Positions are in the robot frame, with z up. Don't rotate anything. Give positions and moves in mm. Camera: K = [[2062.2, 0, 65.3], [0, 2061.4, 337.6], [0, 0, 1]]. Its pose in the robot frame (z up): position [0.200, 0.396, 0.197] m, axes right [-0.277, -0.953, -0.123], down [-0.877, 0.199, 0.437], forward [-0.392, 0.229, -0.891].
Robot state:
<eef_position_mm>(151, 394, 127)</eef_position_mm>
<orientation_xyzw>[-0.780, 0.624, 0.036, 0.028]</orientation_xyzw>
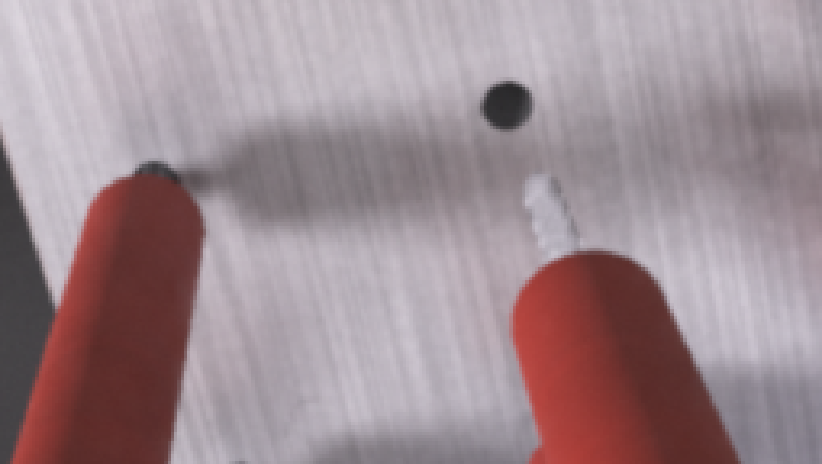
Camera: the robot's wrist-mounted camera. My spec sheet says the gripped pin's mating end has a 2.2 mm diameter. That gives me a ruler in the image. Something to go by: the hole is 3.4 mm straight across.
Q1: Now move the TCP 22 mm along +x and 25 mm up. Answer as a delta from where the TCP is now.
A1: (22, 0, 25)
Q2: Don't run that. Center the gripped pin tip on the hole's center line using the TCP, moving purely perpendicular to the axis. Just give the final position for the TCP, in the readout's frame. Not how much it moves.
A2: (152, 395, 127)
